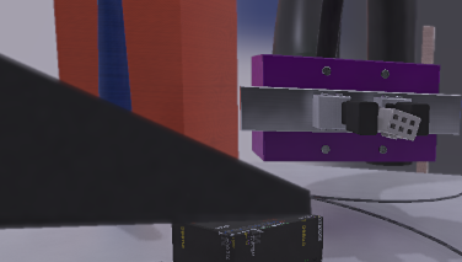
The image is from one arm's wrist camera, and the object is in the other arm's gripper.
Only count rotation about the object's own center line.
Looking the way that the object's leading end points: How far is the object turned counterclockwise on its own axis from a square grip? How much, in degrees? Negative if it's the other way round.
17
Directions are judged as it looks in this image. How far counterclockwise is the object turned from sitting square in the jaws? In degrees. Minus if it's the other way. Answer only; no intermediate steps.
-17
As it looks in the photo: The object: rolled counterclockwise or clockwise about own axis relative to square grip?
Clockwise
